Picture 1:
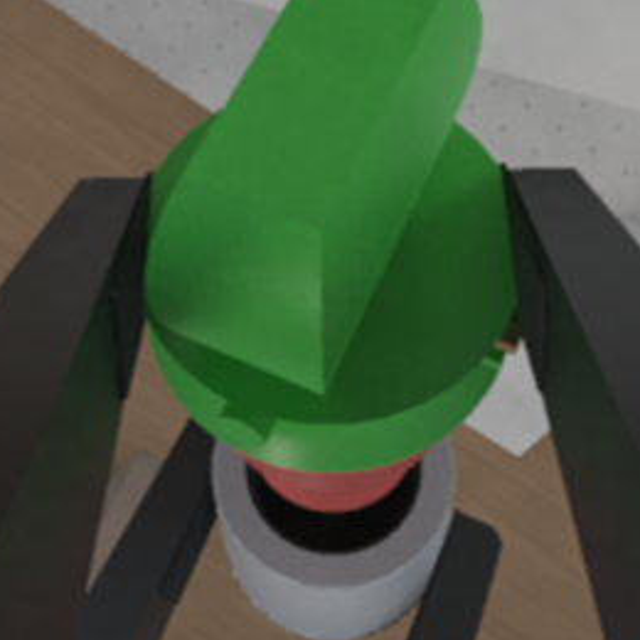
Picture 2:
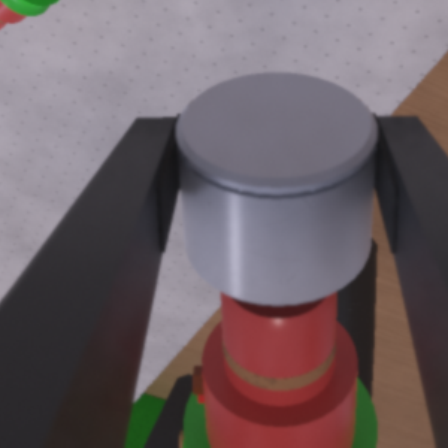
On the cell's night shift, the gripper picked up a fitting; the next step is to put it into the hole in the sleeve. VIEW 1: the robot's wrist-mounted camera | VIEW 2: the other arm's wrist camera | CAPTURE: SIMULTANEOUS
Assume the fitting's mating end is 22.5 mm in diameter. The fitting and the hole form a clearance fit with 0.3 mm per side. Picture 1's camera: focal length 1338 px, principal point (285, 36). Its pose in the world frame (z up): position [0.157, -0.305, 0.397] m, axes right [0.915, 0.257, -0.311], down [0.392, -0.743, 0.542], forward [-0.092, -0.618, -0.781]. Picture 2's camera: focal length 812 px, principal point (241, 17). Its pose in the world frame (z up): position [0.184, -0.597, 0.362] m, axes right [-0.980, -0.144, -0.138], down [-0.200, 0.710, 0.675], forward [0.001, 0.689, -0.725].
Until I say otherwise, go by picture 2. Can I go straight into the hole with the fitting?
Yes. It's lined up and straight, so guide it straight in.
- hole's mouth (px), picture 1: (333, 465)
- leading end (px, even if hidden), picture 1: (332, 433)
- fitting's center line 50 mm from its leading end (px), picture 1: (327, 248)
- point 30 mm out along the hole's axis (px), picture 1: (331, 373)
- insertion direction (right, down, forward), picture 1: [0.03, 0.63, 0.78]
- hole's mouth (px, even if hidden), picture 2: (277, 236)
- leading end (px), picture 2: (278, 277)
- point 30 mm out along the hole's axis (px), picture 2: (278, 352)
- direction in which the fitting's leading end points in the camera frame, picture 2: [-0.03, -0.90, -0.44]
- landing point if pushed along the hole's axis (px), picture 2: (277, 235)
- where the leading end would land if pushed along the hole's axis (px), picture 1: (333, 462)
